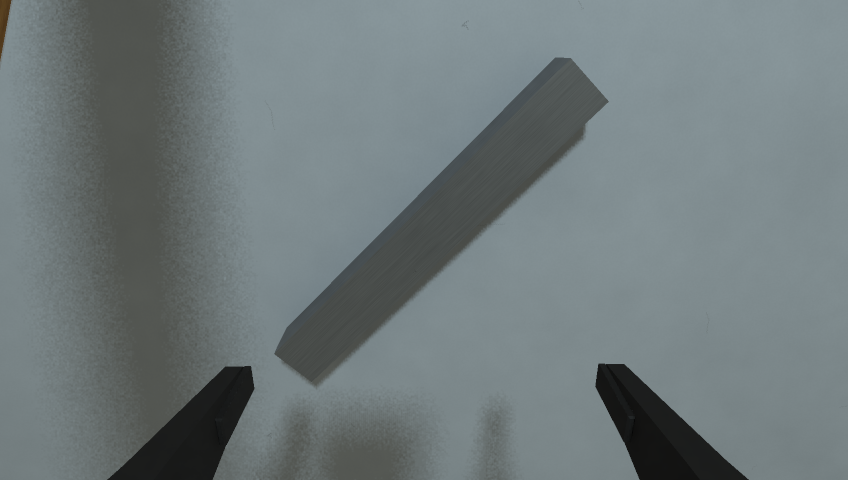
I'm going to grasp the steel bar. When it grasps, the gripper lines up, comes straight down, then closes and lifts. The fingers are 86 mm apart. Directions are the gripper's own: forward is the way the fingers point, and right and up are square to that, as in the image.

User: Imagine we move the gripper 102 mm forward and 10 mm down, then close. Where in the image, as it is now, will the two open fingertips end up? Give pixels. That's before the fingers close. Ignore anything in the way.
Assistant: (328, 257) and (521, 256)

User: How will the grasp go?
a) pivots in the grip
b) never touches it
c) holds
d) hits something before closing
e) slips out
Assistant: a
